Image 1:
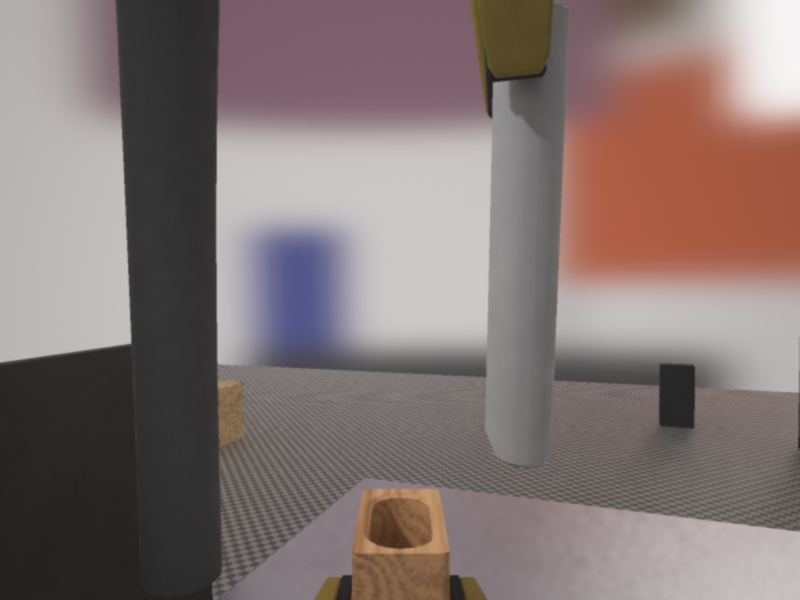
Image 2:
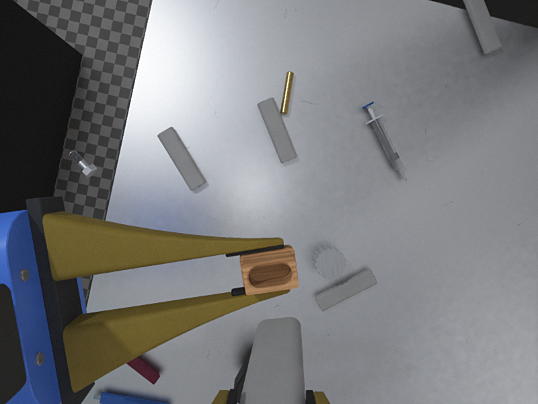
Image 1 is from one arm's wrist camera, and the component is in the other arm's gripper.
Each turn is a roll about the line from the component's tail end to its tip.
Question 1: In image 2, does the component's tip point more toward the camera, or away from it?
Away

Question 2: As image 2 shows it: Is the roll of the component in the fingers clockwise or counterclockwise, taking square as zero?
Counterclockwise

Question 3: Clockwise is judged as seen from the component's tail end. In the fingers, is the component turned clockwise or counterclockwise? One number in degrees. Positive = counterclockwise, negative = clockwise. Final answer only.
8
